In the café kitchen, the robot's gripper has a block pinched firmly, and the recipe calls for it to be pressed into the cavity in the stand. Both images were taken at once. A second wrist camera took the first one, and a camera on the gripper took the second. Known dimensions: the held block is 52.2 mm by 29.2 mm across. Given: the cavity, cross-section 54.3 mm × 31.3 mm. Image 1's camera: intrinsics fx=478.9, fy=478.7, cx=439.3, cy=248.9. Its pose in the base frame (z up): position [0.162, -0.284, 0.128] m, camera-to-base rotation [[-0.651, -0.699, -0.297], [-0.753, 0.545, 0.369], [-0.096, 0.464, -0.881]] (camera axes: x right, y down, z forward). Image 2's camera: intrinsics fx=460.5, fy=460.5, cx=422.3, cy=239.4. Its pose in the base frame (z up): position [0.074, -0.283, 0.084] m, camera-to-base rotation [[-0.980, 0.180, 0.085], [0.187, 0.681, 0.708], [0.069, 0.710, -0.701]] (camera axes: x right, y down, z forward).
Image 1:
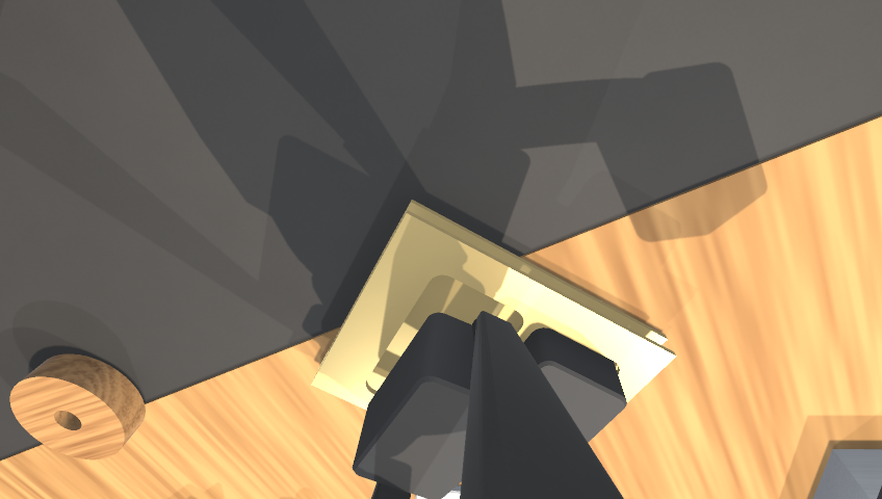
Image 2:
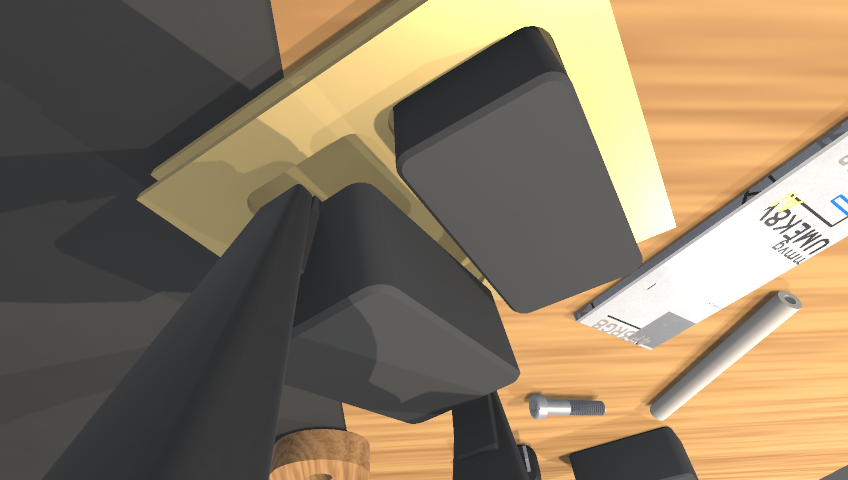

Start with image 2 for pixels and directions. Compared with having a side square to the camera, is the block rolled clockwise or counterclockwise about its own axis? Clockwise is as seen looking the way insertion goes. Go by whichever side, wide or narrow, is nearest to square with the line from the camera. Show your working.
Across its leading end, its midline runs from [334, 304] to [438, 246]
Square to the camera, that would run from [319, 289] to [447, 264]
So it's rolled about 30° counterclockwise
Answer: Counterclockwise
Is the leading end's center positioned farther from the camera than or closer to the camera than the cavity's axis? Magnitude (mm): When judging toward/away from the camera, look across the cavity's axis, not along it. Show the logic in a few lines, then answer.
Image 2: leading end at [384, 276], cavity at [378, 245]
Image 1: leading end at [440, 379], cavity at [440, 355]
Let g be the gap along the axis, d the offset away from image 2's camera, and s the offset to the right in image 2
s ≈ 1.2 mm
In image 2 it looks 6.7 mm out along the axis: 0.72 g + 0.7 d - 0.01 s = 6.7
In image 1 it looks 1.1 mm across the axis (right is positive): -0.84 d + 0.55 s = 1.1
Solving: g = 9.8 mm, d = -0.5 mm
Answer: Closer, 0.5 mm
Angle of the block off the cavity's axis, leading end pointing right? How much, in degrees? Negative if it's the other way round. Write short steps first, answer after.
Leading end at [384, 276]
20 mm back along its center line: [400, 363]
If it were straight, that would be at [385, 360]
The difference has a component of 15.3 px right
At about 5.46 px/mm, that's 15.3 / 5.46 = 2.8 mm
Its back end leans asin(2.8 / 20) = 8° that way, so its leading end points left
Answer: -8
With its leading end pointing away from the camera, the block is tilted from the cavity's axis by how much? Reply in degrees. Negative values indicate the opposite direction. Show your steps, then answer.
Leading end at [384, 276]
20 mm back along its center line: [400, 363]
If it were straight, that would be at [385, 360]
The difference has a component of 4.0 px farther from the camera
At about 2.81 px/mm, that's 4.0 / 2.81 = 1.4 mm
Its back end leans asin(1.4 / 20) = 4° that way, so its leading end points closer to the camera
Answer: -4
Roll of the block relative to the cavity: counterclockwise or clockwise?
Counterclockwise
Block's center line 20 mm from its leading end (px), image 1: [433, 440]
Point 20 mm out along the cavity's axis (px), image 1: [433, 402]
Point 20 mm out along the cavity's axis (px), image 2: [378, 318]
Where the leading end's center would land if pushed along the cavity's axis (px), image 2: [383, 243]
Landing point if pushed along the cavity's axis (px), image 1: [443, 357]
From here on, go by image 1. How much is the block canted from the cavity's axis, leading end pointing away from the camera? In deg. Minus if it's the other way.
-9
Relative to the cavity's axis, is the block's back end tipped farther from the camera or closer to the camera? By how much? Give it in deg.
Farther, 9 degrees
